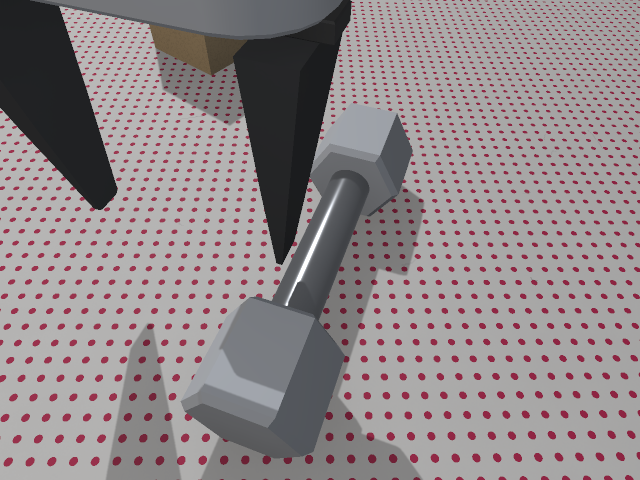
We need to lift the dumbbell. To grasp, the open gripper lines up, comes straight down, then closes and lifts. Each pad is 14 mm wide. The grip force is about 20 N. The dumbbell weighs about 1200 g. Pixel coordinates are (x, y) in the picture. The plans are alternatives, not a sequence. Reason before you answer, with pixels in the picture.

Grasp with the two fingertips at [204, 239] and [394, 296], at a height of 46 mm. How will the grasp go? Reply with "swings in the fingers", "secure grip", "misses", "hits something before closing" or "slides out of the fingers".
Way in: clear.
Between the pads: nothing. They close 9 mm short of it.
Answer: misses

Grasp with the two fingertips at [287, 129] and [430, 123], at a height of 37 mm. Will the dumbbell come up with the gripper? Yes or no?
Way in: clear.
The fingers overlap it by 13 mm from their tips.
They meet a corner or a slope.
That's too steep for friction to hold.
Answer: No
